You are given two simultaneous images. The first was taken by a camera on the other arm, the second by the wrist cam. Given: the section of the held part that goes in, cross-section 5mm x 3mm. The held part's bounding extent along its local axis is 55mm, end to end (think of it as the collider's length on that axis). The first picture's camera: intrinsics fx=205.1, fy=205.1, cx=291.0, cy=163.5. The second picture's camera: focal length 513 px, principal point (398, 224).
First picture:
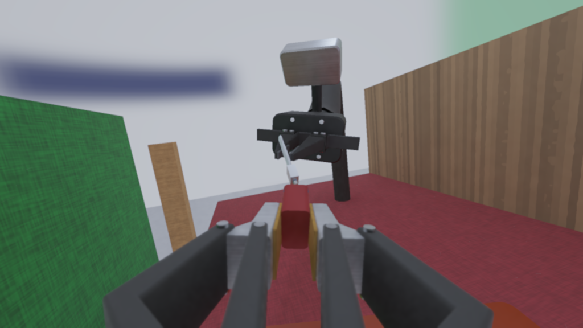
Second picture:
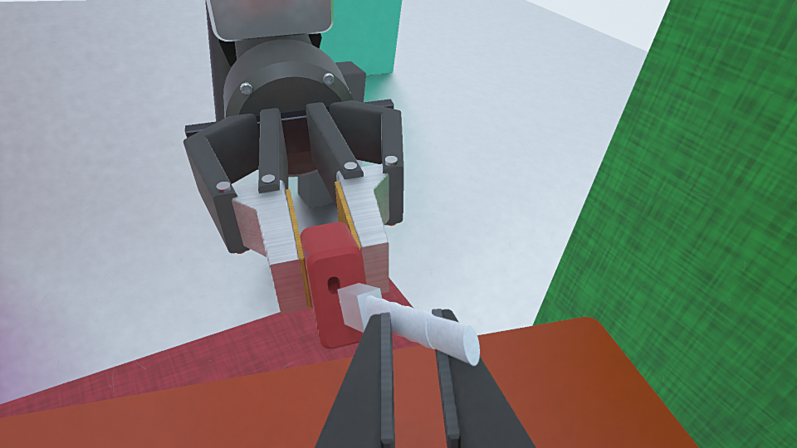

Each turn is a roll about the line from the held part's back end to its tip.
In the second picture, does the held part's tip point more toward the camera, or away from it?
away
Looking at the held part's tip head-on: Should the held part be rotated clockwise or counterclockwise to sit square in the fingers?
counterclockwise
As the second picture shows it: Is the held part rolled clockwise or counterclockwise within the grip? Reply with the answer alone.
counterclockwise
